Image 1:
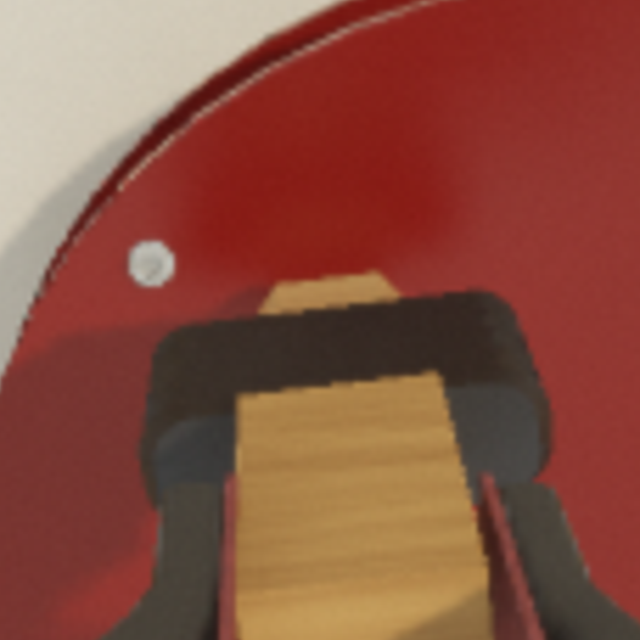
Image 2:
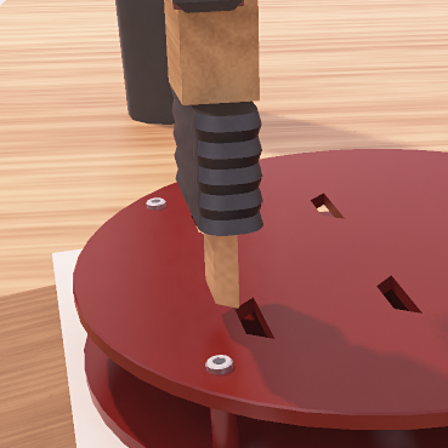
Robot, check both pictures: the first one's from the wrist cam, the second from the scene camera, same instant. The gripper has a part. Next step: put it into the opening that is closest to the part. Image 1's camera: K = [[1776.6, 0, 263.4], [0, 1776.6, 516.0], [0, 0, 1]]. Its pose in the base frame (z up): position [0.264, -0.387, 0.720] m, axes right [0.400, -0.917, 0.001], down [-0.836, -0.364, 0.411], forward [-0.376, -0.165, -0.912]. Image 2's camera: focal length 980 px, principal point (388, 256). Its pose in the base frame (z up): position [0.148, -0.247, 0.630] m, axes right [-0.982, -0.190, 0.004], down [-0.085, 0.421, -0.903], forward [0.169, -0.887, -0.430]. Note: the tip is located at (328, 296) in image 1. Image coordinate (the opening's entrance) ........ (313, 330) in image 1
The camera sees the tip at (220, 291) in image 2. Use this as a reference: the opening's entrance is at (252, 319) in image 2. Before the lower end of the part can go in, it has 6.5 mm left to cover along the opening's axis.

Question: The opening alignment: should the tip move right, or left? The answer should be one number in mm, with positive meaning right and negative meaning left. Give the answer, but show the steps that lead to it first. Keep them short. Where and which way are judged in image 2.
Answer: Tip at (220, 291), opening at (252, 319)
Gap along the axis ≈ 6.5 mm
Pushed straight in, it lands at (222, 318)
Its miss has a component of 29.2 px left
Scale that way ≈ 4.85 px/mm
Offset = 29.2 / 4.85 = 6.0 mm
=> 6.0

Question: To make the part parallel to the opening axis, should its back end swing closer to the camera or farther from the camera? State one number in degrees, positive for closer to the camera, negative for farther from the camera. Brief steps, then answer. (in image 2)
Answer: Tip at (220, 291)
50 mm back along its center line: (211, 50)
If it were straight, that would be at (201, 50)
The difference has a component of 0.3 px farther from the camera
At about 1.28 px/mm, that's 0.3 / 1.28 = 0.2 mm
Its back end leans asin(0.2 / 50) = 0° that way
=> 0

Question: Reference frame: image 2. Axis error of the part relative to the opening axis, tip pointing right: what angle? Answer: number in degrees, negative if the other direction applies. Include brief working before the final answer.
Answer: Tip at (220, 291)
50 mm back along its center line: (211, 50)
If it were straight, that would be at (201, 50)
The difference has a component of 9.8 px right
At about 5.51 px/mm, that's 9.8 / 5.51 = 1.8 mm
Its back end leans asin(1.8 / 50) = 2° that way, so its tip points left
=> -2

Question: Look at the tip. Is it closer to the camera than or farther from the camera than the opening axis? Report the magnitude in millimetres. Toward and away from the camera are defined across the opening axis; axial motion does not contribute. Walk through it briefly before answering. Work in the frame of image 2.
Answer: Image 2: tip at (220, 291), opening at (252, 319)
Image 1: tip at (328, 296), opening at (313, 330)
Let g be the gap along the axis, d the offset away from image 2's camera, and s the offset to the right in image 2
s ≈ -6.0 mm
In image 2 it looks 6.2 mm out along the axis: 0.88 g + 0.48 d + 0.01 s = 6.2
In image 1 it looks 1.9 mm across the axis (right is positive): 0.99 d - 0.14 s = 1.9
Solving: g = 6.5 mm, d = 1.1 mm
=> 1.1 mm farther
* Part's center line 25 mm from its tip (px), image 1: (338, 384)
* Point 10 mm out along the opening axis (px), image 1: (315, 359)
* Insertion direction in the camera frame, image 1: [0.00, -0.41, 0.91]
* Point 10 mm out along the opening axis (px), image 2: (249, 276)
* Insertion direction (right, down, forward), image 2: [0.00, 0.90, 0.43]
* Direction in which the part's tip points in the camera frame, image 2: [-0.04, 0.91, 0.42]
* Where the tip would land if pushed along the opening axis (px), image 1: (326, 278)
